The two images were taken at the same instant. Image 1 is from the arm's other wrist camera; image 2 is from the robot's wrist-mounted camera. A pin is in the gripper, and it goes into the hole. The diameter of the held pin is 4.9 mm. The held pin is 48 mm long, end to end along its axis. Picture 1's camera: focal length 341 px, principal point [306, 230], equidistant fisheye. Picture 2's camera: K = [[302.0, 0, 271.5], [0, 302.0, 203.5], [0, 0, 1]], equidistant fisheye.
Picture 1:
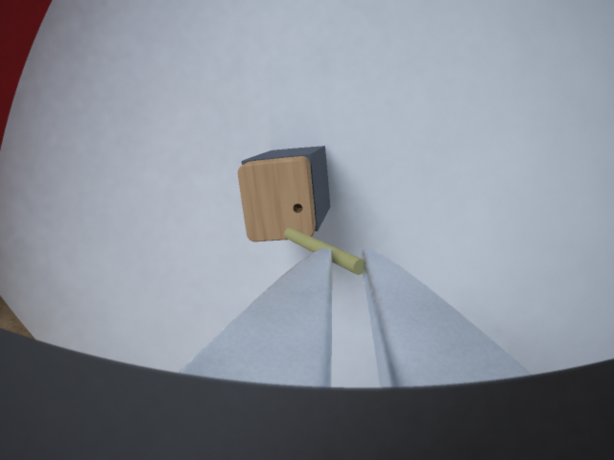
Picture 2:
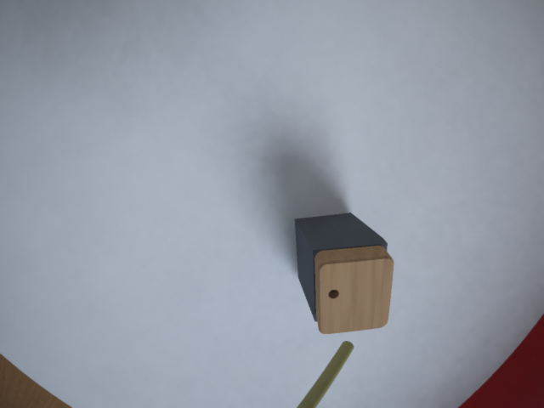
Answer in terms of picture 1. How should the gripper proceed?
Tilt the pin's tail end 28° to the left and 17° away from the viewer, pivoting on its tip. Then push it straight in.
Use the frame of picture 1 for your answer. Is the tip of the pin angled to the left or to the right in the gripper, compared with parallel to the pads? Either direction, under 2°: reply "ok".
Left
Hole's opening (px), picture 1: [297, 208]
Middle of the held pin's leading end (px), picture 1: [289, 233]
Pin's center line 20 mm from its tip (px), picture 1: [313, 244]
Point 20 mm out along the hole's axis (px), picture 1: [293, 219]
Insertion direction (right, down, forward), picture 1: [0.07, -0.32, 0.95]
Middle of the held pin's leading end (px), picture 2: [347, 345]
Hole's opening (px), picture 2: [333, 294]
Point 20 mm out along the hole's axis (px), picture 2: [340, 318]
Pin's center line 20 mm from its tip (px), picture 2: [323, 382]
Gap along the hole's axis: 39 mm
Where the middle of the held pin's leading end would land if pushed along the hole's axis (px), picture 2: [333, 293]
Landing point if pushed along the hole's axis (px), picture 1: [298, 209]
